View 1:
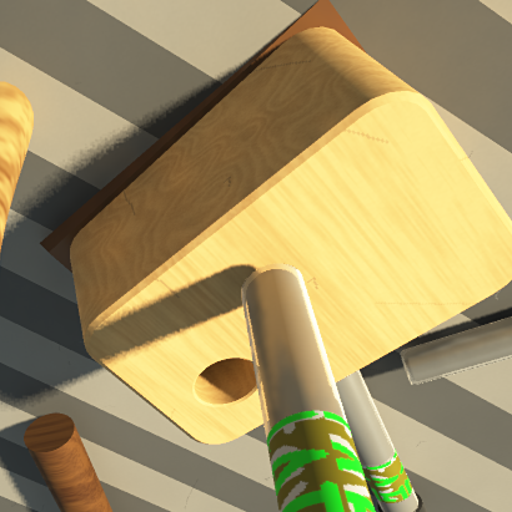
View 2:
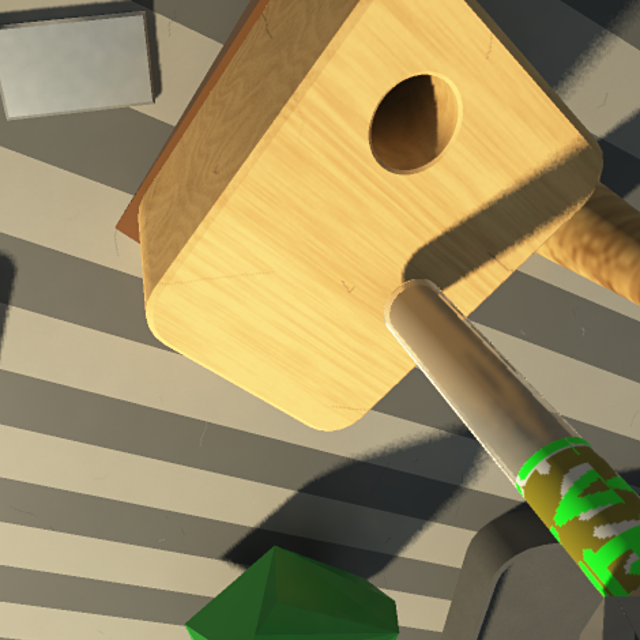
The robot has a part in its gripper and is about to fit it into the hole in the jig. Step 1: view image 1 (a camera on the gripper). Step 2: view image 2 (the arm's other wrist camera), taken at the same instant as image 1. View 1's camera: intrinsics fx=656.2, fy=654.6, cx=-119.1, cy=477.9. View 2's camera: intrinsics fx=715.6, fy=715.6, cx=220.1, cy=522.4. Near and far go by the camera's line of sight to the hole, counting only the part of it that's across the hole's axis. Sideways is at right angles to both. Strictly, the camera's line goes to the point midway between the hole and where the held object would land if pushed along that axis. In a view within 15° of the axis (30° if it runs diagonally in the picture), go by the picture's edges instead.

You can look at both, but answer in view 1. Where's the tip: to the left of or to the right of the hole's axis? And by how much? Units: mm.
Right, 15 mm
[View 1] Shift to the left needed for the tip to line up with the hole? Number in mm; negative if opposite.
+15
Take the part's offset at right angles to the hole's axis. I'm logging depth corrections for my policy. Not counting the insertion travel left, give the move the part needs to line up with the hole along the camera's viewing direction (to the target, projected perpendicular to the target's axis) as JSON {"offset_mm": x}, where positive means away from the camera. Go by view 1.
{"offset_mm": 24}
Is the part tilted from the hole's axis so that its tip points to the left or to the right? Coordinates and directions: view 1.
Right
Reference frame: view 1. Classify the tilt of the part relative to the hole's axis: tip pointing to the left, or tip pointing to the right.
Right
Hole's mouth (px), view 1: (226, 383)
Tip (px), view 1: (270, 285)
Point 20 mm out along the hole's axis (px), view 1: (249, 442)
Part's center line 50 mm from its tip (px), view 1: (312, 460)
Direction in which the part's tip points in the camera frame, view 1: [0.26, -0.71, 0.65]
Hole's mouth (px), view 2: (415, 125)
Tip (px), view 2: (409, 304)
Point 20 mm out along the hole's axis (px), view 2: (459, 177)
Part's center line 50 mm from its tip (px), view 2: (574, 492)
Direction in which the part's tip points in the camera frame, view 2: [-0.26, -0.70, 0.66]
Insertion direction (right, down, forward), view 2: [-0.11, -0.73, 0.68]
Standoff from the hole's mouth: 5 mm
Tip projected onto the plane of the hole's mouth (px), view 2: (401, 290)
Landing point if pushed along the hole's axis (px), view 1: (264, 273)
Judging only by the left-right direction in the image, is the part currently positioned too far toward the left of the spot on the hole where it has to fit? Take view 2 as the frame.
Yes
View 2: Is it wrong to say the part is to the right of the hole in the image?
Yes
